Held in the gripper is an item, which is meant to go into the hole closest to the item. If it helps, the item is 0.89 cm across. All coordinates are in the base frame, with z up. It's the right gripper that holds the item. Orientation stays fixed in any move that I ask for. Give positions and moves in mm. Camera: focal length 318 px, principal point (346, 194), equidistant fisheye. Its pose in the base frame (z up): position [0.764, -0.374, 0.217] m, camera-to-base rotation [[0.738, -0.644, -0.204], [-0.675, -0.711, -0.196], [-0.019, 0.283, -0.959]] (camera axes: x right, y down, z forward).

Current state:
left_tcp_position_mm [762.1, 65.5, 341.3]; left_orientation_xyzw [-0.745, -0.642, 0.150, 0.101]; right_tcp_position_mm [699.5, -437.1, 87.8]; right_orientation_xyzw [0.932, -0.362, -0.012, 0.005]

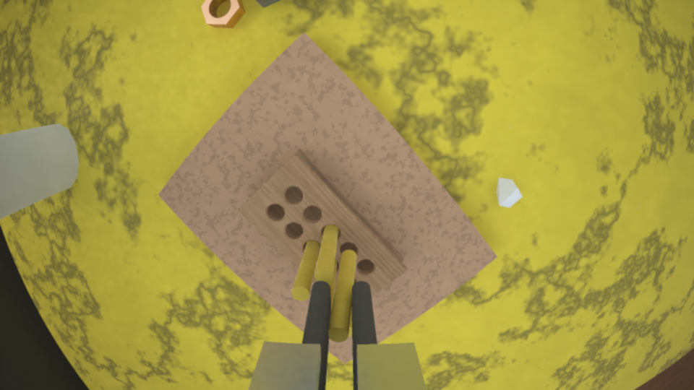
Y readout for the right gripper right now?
-437.1

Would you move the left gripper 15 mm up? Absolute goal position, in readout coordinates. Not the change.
[762.1, 65.5, 356.3]

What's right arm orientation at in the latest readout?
[0.932, -0.362, -0.012, 0.005]
